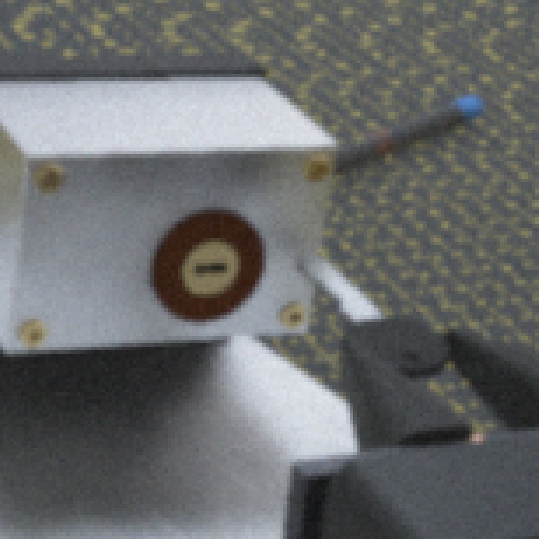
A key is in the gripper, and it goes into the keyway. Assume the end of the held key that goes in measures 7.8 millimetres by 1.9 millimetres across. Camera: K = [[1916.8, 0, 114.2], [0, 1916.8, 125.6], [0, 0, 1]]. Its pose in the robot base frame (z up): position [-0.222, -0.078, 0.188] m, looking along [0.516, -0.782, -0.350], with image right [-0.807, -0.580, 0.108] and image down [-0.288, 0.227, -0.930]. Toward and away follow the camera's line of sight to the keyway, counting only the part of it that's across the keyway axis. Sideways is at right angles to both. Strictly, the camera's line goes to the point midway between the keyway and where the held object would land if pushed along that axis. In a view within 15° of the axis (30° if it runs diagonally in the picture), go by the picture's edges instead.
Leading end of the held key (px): [302, 257]
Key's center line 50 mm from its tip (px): [408, 360]
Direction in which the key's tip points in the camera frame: [-0.38, -0.39, 0.84]
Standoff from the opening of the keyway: 0 mm
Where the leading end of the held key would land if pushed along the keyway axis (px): [301, 257]
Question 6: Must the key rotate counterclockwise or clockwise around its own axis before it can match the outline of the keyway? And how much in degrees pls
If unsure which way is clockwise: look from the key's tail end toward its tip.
Unclear from this view: probably between 16 degrees clockwise and 14 degrees counterclockwise. I'd look again from closer, or from another side.
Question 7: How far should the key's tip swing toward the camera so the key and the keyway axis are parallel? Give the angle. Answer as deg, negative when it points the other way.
-3
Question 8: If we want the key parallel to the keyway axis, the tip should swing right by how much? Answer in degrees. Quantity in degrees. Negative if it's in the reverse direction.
1
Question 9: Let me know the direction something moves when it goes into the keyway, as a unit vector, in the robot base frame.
[0.83, -0.56, 0.00]
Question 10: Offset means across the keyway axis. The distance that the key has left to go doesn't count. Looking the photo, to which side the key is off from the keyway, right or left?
Right
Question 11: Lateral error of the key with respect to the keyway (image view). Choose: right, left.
Right
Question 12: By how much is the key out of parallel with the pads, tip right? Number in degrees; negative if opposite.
-2
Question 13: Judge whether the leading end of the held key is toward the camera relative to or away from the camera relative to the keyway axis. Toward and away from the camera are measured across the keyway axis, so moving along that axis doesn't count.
Away
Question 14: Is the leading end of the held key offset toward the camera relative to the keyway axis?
No
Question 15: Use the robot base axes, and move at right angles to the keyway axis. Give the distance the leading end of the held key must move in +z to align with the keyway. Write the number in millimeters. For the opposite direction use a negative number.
-2
